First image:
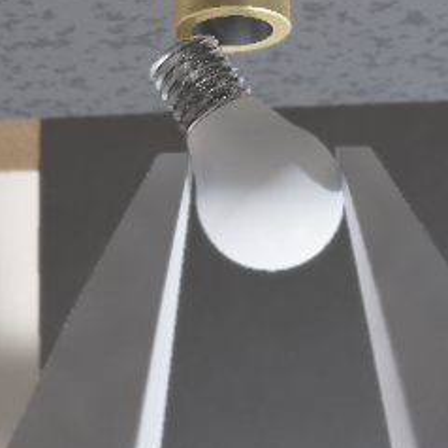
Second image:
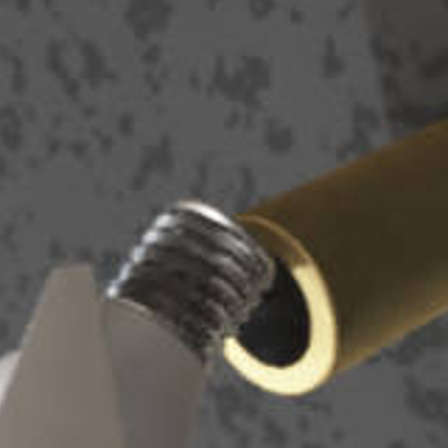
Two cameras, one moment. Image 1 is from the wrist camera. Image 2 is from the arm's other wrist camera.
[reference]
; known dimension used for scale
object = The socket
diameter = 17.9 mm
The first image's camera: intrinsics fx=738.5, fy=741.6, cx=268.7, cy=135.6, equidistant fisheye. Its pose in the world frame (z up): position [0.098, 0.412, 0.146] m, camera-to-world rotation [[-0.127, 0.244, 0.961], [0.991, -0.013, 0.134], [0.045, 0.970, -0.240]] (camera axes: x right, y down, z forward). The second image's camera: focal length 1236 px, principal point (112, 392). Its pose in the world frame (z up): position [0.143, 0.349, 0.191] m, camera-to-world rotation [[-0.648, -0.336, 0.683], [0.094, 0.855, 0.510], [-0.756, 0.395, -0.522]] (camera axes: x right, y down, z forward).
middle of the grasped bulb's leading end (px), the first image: (181, 56)
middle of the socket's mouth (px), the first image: (232, 31)
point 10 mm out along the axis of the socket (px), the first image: (233, 75)
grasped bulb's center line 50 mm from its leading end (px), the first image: (307, 253)
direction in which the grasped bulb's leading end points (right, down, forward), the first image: [-0.53, -0.82, 0.22]
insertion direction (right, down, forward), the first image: [-0.04, -0.97, 0.24]
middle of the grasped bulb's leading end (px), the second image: (221, 240)
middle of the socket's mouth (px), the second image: (261, 307)
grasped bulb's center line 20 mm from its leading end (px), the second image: (136, 363)
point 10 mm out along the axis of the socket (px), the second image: (208, 335)
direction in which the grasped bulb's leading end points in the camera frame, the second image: [0.56, -0.79, 0.26]
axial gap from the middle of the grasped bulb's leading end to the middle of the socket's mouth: 5.0 mm
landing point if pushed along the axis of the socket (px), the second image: (249, 228)
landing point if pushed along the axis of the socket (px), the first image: (181, 34)

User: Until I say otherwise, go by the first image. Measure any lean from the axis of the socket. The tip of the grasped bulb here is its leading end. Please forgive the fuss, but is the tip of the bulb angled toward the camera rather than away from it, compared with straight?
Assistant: No

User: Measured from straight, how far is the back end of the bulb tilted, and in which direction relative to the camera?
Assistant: 3.8°, toward the camera

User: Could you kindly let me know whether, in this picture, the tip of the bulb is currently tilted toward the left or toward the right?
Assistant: The tip is tilted toward the left.

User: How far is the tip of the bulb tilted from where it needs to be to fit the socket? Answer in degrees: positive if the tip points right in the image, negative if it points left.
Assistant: -29.5°

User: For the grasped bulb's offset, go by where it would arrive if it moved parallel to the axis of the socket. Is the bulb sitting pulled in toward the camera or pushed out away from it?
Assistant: Pushed out away from the camera, 1.2 mm.

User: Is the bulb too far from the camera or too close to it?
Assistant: Too far from the camera, by 1.2 mm.
